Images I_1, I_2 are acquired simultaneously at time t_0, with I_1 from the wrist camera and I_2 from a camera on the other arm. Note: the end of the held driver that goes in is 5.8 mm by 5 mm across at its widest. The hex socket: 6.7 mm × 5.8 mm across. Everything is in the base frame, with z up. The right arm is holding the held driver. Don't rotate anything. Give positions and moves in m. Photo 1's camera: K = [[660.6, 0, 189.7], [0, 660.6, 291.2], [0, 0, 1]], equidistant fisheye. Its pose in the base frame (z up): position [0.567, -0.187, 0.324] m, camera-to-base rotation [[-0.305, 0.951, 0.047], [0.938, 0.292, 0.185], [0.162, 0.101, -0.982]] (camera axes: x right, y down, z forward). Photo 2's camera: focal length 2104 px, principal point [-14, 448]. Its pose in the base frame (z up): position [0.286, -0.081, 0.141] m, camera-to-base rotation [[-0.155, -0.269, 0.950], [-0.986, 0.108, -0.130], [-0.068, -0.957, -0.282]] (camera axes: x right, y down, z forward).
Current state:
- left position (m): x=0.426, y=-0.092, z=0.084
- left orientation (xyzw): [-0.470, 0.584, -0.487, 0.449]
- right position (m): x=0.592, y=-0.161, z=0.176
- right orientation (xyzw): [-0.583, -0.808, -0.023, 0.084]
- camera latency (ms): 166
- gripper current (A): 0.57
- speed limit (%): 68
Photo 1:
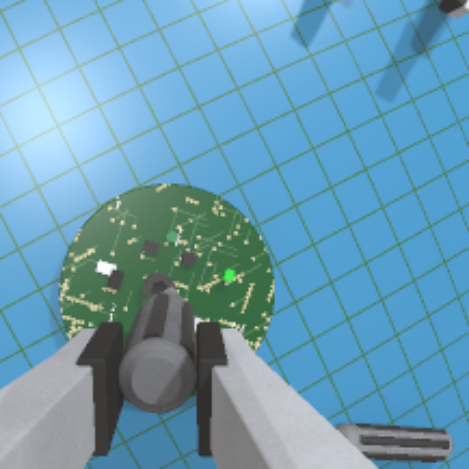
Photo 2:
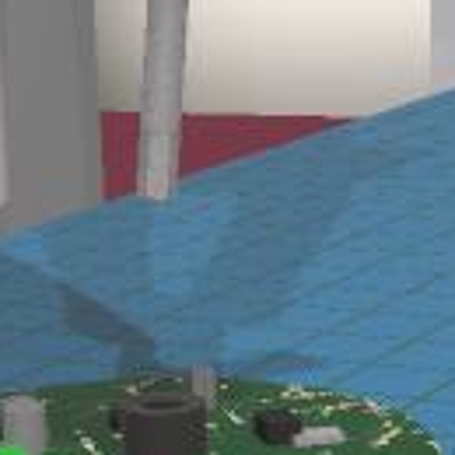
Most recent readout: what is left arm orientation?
[-0.470, 0.584, -0.487, 0.449]
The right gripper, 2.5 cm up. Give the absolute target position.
x=0.592, y=-0.161, z=0.201
